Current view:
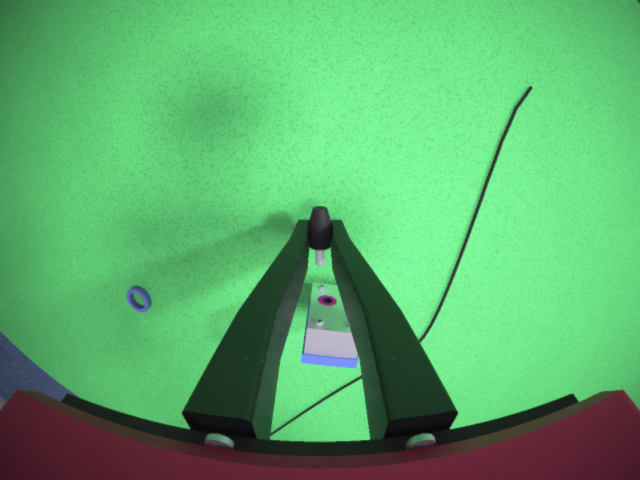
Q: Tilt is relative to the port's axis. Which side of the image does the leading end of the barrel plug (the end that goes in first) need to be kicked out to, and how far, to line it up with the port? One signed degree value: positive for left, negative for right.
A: 7°

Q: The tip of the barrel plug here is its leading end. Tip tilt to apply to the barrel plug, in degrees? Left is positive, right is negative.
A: +7°

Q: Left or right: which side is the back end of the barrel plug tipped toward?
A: Left

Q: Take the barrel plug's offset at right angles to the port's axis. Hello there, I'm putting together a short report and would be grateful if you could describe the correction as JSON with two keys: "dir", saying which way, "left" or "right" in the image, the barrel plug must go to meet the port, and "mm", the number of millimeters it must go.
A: {"dir": "right", "mm": 7}

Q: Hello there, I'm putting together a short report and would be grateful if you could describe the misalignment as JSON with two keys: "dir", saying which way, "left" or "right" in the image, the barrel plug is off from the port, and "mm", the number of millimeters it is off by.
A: {"dir": "left", "mm": 7}

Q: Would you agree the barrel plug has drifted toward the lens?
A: No

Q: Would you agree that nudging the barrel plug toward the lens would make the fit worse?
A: No

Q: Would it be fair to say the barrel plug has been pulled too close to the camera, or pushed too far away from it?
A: pushed
